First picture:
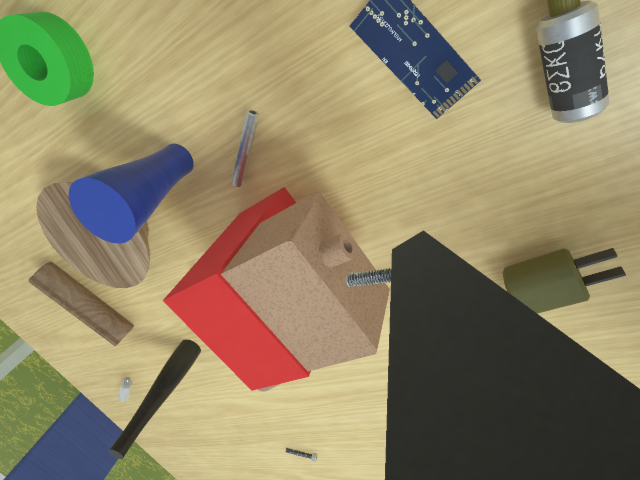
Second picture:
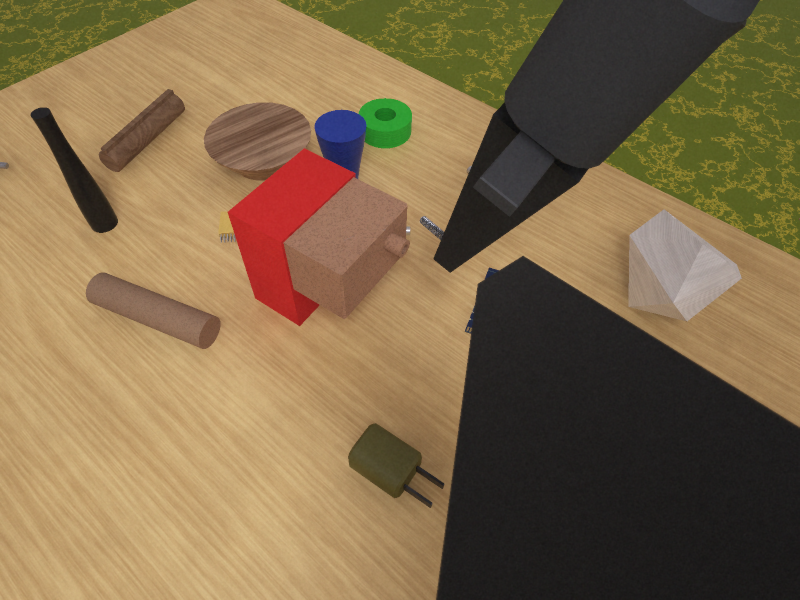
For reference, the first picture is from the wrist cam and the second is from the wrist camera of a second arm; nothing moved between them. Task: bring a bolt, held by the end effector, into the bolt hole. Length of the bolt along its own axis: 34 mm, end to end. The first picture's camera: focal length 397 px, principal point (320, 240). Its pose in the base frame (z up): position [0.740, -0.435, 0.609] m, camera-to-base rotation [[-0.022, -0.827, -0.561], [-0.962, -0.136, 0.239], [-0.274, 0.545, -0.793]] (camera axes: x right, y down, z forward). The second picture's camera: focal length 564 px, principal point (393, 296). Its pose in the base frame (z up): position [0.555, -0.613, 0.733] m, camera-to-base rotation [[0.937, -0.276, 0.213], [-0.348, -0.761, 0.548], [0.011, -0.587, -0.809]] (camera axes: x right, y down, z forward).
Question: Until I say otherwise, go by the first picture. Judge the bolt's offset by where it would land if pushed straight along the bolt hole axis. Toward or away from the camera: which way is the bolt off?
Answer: Toward the camera
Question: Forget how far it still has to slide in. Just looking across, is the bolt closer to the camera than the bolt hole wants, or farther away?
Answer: closer
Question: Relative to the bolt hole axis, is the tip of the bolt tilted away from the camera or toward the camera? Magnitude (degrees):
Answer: Toward, 7°
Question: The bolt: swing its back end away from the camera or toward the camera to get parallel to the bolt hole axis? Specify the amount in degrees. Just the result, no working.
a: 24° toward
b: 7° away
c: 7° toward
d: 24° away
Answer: c
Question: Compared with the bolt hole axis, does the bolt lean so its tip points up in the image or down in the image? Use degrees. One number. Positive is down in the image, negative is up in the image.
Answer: -14
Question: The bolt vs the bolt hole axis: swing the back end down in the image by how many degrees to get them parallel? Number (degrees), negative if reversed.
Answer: -14
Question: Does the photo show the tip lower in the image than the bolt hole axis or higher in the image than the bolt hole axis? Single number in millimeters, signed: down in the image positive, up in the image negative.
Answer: 12.2
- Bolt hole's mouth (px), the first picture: (347, 246)
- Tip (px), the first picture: (348, 280)
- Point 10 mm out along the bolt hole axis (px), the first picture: (367, 237)
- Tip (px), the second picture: (422, 219)
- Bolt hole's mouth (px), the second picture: (404, 249)
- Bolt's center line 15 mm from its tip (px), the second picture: (440, 234)
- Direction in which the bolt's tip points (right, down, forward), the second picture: [-0.65, -0.62, 0.45]
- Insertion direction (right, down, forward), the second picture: [-0.82, -0.46, 0.33]
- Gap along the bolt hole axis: 9.8 mm
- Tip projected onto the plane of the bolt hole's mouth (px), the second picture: (407, 211)
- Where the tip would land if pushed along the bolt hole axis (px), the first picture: (326, 288)
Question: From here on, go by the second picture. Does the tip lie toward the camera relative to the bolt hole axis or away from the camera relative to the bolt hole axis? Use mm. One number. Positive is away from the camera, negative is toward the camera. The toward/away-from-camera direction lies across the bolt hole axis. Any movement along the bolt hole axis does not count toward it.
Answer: -22.7
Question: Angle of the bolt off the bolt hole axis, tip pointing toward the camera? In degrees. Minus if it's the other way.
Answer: -10
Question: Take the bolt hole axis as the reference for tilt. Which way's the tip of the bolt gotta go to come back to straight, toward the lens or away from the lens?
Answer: Toward
